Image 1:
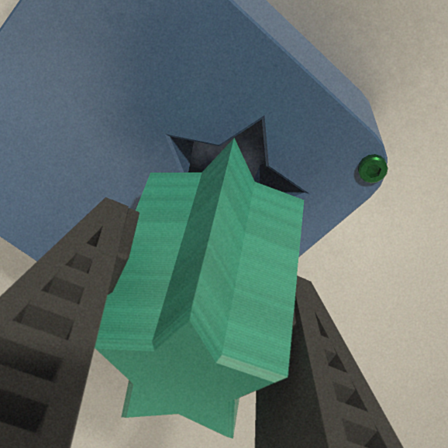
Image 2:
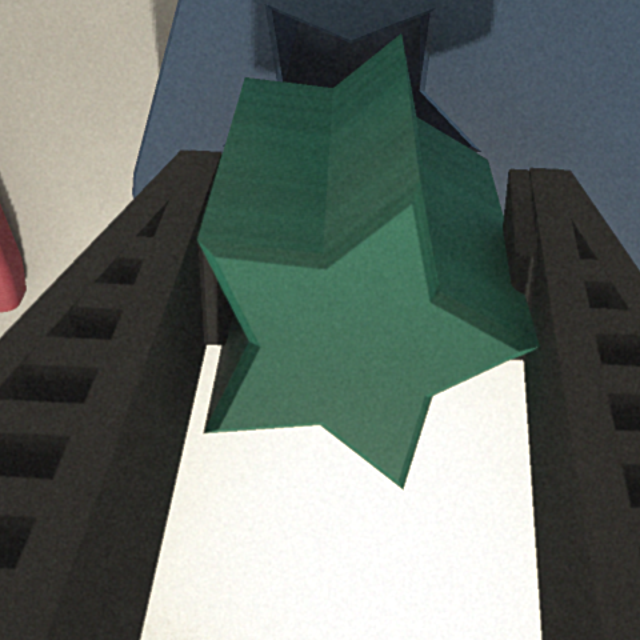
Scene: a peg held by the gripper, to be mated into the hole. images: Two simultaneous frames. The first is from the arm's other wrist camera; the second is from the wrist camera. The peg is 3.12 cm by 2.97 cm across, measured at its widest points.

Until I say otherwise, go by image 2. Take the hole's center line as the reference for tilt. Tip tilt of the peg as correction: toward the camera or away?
As correction, the tip should be tilted 8° toward the camera.

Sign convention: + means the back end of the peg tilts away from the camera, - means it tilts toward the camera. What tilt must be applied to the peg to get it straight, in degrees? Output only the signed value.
+8

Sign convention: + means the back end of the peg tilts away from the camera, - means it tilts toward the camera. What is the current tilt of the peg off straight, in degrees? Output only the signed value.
-8

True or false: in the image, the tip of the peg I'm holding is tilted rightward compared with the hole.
False

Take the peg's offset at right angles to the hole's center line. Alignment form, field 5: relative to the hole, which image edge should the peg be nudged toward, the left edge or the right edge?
Left edge

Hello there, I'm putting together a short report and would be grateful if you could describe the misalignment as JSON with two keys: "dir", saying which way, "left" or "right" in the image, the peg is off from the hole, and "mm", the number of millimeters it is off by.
{"dir": "right", "mm": 1.0}

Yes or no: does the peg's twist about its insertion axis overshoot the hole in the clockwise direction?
No

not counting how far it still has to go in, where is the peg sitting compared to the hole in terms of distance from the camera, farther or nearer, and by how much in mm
farther, 0.8 mm
